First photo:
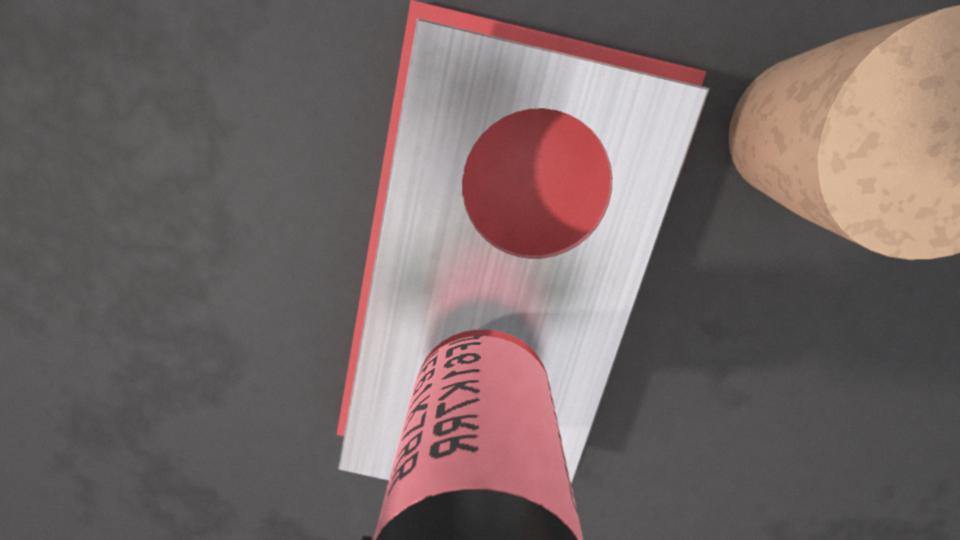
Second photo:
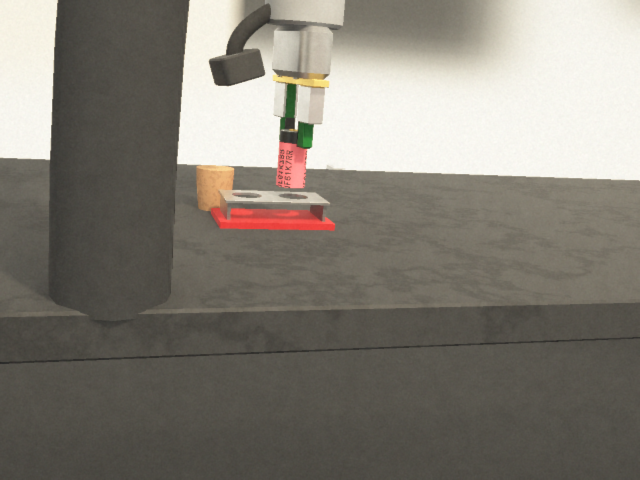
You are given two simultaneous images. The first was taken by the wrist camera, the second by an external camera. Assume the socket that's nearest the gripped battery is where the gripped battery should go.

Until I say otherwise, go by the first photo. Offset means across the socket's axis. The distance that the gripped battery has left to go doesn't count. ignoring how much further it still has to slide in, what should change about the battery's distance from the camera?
make it farther

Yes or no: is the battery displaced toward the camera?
Yes

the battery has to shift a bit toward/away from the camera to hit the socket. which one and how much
away, 3.8 mm
